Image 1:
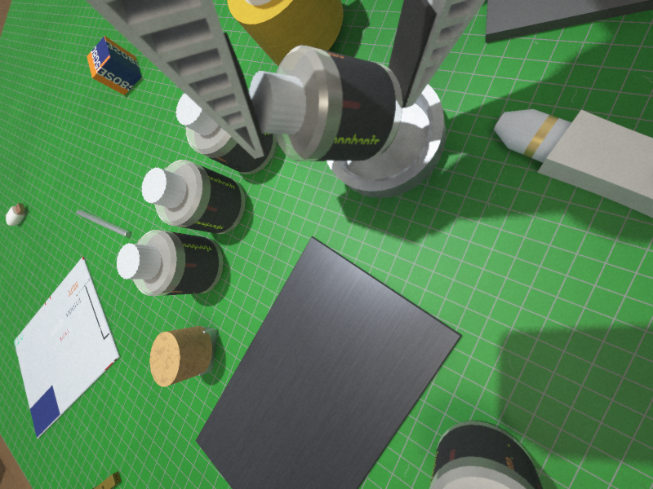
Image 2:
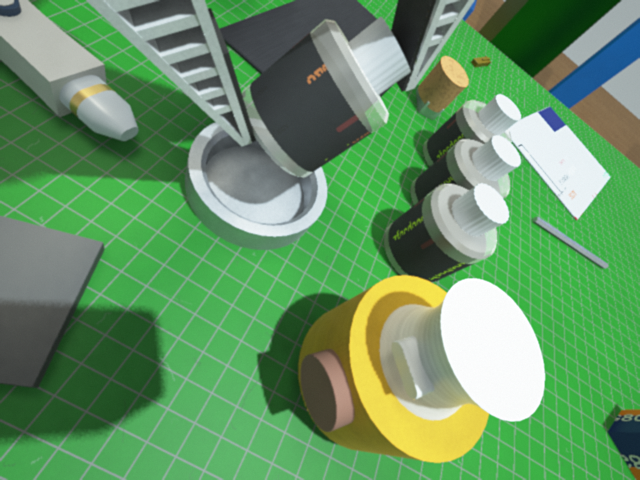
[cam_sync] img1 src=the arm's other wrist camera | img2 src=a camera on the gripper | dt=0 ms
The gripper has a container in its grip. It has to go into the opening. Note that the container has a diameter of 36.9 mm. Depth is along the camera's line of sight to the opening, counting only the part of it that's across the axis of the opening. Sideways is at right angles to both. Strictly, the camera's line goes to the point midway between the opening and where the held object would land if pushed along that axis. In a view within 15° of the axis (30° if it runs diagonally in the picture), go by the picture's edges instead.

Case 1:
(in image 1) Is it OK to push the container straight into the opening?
Not yet. Tilt the container's tail end 33 degrees right, pivoting on its lower end. Then push it straight in.
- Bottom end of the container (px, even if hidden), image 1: [371, 115]
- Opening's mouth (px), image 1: [378, 131]
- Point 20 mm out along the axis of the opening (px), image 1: [366, 110]
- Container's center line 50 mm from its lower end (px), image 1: [260, 102]
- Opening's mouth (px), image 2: [263, 172]
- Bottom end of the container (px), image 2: [274, 136]
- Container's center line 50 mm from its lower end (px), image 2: [395, 45]
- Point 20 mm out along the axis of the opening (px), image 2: [279, 140]
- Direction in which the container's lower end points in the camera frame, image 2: [-0.81, 0.46, 0.37]
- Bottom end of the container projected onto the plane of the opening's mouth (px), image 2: [259, 167]
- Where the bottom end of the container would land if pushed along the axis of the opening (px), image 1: [382, 134]
